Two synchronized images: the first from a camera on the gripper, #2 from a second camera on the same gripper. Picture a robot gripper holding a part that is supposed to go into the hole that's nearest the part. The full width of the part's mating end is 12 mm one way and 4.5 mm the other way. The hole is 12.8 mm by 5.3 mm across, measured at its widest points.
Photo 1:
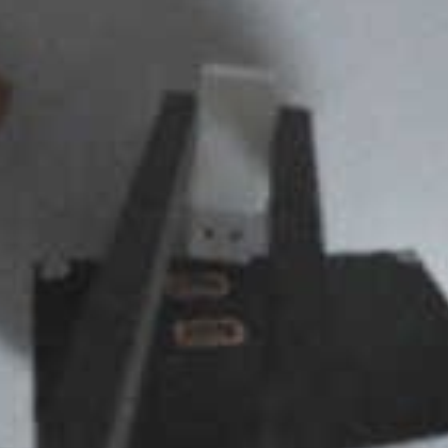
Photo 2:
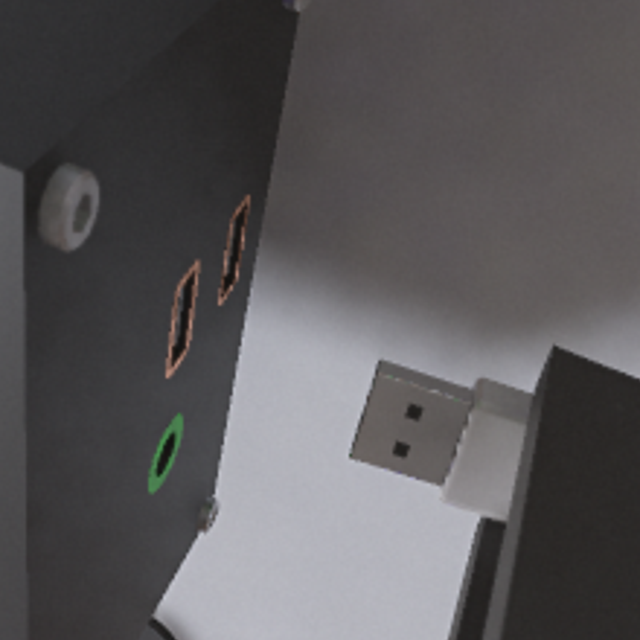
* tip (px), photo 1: (220, 255)
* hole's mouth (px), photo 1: (209, 332)
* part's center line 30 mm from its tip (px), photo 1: (236, 111)
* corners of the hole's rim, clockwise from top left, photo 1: (179, 326), (234, 323), (239, 338), (183, 341)
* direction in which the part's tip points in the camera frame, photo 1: [-0.09, 0.91, 0.40]
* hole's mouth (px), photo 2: (182, 320)
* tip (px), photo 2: (363, 408)
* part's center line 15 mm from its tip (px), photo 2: (480, 446)
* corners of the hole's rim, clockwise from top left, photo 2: (196, 267), (185, 348), (168, 372), (178, 289)
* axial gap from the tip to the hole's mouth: 24.7 mm
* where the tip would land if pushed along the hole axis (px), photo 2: (168, 333)
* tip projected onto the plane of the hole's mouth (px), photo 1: (207, 346)

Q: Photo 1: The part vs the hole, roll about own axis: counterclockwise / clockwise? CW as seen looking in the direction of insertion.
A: clockwise

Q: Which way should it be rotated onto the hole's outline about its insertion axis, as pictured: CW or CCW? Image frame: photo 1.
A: CCW

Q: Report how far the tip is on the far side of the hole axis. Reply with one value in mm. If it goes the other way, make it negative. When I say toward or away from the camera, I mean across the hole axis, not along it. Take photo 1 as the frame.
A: -4.7

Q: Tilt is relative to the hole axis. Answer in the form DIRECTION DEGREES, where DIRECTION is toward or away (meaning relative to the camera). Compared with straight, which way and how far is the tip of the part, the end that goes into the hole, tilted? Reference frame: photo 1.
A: toward 7

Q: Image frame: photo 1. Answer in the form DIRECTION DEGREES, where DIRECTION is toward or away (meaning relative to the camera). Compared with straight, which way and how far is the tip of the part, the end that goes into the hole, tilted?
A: toward 7

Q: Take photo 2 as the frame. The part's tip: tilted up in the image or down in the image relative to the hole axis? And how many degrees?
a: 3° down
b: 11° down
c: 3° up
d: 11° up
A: a

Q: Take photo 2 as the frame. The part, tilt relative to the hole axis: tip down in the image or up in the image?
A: down
